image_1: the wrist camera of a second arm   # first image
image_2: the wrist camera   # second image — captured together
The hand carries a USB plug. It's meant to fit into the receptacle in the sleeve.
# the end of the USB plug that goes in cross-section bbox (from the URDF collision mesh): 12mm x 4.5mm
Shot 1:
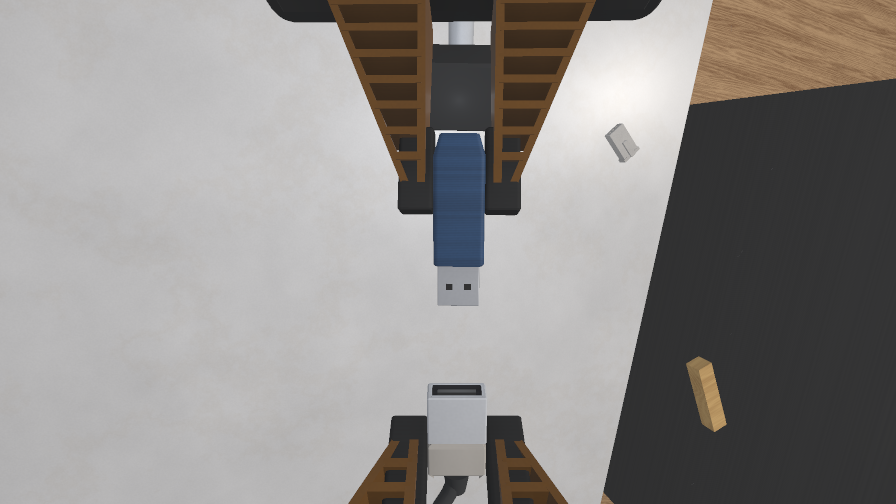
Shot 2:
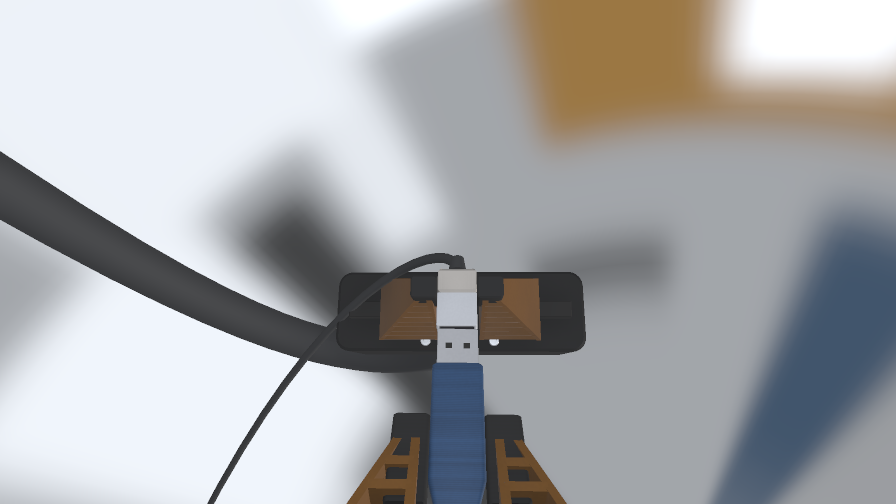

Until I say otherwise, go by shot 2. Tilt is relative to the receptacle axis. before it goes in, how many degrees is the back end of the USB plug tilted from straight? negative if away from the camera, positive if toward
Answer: +7°
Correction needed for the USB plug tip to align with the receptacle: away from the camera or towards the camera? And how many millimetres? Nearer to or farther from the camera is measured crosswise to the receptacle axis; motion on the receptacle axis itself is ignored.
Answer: away, 26 mm
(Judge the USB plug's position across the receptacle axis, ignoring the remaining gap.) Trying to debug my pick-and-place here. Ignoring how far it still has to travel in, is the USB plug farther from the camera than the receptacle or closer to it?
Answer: Closer
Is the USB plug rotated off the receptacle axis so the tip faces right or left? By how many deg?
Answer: 0°
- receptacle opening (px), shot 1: [456, 390]
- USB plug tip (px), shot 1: [458, 303]
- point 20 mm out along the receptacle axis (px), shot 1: [457, 316]
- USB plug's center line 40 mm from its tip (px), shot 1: [459, 165]
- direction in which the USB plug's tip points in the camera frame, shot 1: [0.00, 0.98, 0.18]
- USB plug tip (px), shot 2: [457, 332]
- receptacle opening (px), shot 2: [456, 329]
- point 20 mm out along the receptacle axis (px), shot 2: [456, 383]
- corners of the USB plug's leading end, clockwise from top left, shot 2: [437, 328], [477, 328], [477, 336], [437, 335]
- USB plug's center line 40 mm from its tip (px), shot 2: [456, 472]
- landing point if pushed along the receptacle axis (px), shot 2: [457, 296]
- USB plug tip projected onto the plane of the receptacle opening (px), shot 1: [458, 341]
